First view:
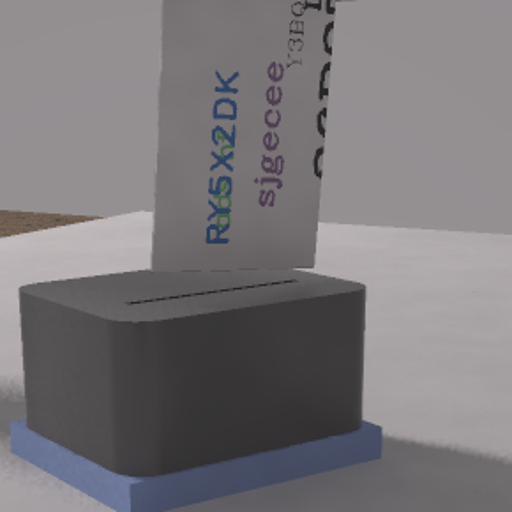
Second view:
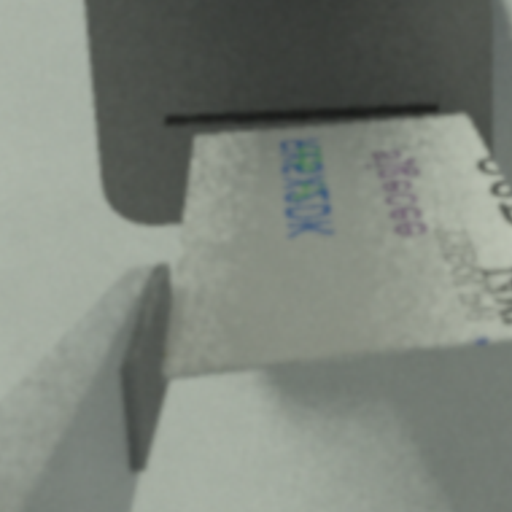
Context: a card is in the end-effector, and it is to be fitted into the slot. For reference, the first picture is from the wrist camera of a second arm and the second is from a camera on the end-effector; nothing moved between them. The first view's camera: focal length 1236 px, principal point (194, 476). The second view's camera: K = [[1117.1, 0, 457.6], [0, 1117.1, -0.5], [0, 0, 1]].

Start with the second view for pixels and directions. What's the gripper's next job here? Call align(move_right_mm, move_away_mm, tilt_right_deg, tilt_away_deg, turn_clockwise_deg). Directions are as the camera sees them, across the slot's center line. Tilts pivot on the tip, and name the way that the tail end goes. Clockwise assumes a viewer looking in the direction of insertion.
align(-6.1, -0.3, -5, 0, 0)
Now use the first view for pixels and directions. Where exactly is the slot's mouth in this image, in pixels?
(215, 291)
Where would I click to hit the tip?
(236, 270)
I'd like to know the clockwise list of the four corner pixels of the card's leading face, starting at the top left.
(155, 272), (308, 267), (310, 268), (156, 272)
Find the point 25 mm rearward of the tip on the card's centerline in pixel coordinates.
(241, 175)
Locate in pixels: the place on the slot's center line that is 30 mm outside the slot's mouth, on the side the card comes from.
(214, 177)
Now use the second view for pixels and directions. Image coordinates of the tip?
(333, 126)
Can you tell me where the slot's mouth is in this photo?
(303, 114)
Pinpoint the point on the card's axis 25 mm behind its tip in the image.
(343, 173)
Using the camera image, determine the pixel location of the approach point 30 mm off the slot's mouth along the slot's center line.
(297, 169)
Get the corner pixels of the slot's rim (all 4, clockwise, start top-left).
(164, 115), (439, 103), (439, 114), (165, 127)
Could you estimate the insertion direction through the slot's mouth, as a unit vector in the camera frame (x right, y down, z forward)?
[-0.10, -0.23, 0.97]
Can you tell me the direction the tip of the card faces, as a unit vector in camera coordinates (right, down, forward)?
[-0.18, -0.22, 0.96]
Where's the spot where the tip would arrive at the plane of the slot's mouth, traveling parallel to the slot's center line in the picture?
(333, 118)
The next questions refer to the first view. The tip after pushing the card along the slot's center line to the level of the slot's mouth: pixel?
(236, 289)
